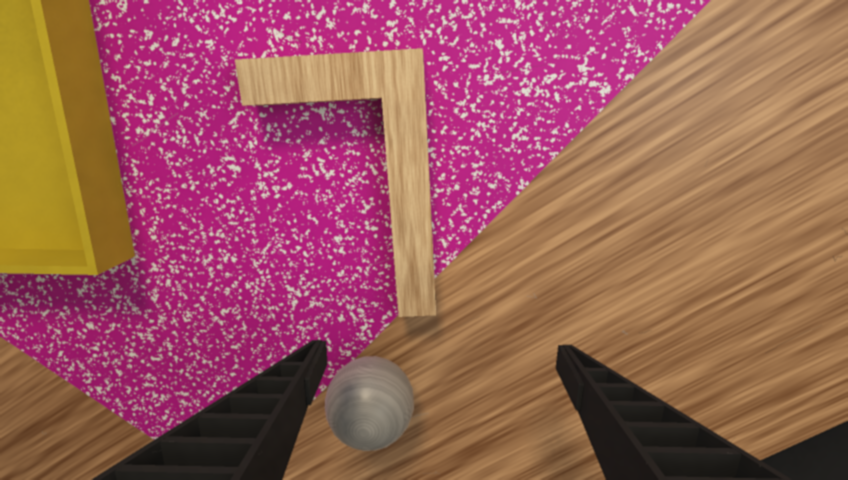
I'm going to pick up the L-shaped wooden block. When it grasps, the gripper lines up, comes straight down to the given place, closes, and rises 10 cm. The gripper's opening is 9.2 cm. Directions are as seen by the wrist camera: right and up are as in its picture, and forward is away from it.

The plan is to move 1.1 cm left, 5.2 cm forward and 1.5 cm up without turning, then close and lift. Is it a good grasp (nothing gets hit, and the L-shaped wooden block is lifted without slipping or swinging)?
Yes

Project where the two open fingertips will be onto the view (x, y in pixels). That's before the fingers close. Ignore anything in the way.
(328, 296) and (505, 300)

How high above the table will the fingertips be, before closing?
0.7 cm

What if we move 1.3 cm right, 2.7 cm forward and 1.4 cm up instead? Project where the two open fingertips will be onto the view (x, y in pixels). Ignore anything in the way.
(368, 306) and (567, 310)

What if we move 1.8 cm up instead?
(327, 306) and (556, 310)

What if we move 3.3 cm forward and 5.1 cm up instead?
(342, 227) and (535, 230)

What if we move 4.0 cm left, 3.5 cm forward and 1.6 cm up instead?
(259, 299) and (450, 303)
